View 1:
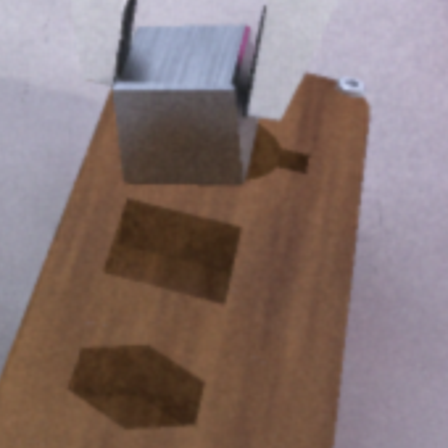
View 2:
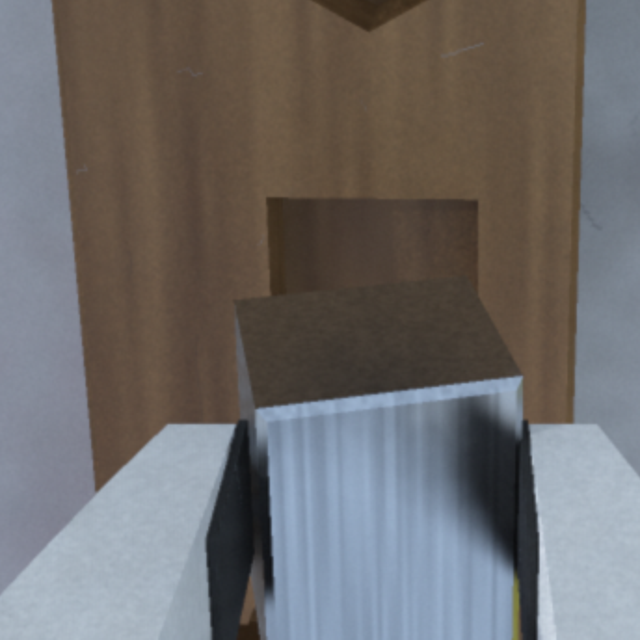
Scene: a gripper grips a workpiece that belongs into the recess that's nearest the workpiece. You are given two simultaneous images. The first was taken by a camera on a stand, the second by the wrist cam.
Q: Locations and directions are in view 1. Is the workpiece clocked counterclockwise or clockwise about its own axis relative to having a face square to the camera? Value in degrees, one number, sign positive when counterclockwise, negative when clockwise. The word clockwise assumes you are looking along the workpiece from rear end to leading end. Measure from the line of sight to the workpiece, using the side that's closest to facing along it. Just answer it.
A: -10
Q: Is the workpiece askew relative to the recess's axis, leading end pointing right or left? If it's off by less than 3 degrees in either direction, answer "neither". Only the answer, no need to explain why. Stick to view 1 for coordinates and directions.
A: Right
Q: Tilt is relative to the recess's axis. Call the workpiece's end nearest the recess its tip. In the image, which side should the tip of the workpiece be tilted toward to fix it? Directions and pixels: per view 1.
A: Left
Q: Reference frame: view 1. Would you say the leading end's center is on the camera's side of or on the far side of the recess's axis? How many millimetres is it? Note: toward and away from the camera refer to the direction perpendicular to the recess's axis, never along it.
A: Camera's side, 1.8 mm
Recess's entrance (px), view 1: (173, 249)
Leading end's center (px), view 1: (193, 152)
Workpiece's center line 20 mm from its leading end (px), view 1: (183, 64)
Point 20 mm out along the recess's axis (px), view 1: (189, 168)
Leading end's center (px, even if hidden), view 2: (354, 412)
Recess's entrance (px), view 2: (374, 317)
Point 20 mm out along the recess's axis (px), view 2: (359, 403)
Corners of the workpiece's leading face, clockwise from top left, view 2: (242, 302), (456, 279), (456, 512), (254, 541)
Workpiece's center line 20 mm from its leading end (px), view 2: (390, 527)
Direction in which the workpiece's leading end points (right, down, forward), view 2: [-0.23, -0.31, 0.92]
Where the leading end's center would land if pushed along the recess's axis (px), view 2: (373, 304)
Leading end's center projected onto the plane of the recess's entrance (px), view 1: (172, 253)
